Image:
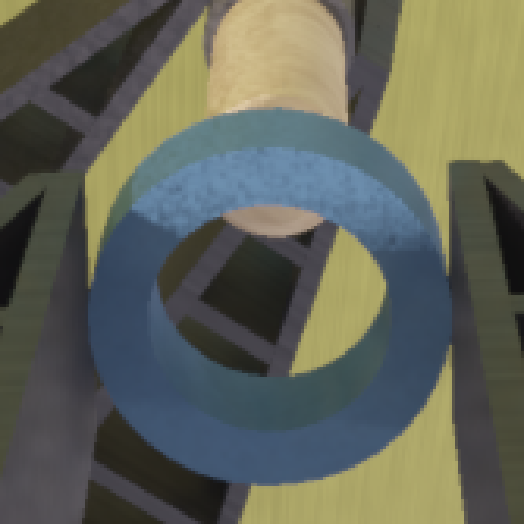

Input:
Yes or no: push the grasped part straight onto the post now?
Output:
Yes. It's lined up and straight, so guide it straight on.
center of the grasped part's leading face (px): (271, 269)
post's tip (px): (274, 176)
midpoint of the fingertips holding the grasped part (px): (270, 295)
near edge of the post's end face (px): (276, 128)
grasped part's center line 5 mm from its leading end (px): (270, 306)
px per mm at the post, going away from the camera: 13.8
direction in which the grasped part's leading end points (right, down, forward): [0.00, -0.19, 0.98]
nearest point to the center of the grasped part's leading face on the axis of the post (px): (271, 269)
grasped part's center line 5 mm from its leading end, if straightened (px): (270, 306)
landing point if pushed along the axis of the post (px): (274, 176)
